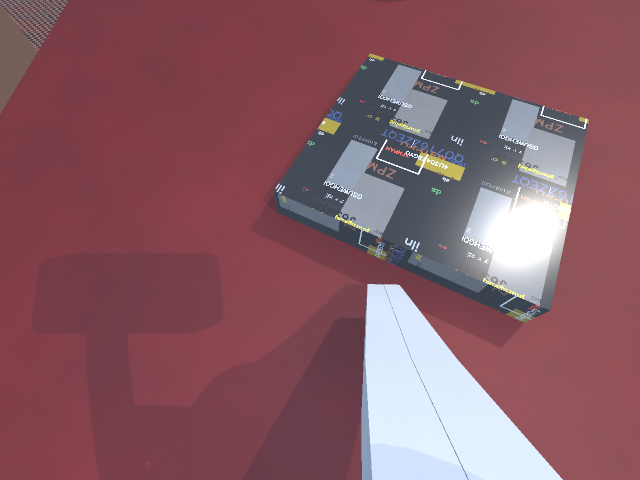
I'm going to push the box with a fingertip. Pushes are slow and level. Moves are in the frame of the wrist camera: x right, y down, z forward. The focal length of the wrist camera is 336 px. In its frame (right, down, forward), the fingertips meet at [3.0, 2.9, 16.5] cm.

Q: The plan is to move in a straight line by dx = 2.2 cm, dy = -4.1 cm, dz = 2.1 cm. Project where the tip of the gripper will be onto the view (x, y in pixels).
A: [414, 218]

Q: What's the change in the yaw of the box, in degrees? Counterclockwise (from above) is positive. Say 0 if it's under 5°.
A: 0
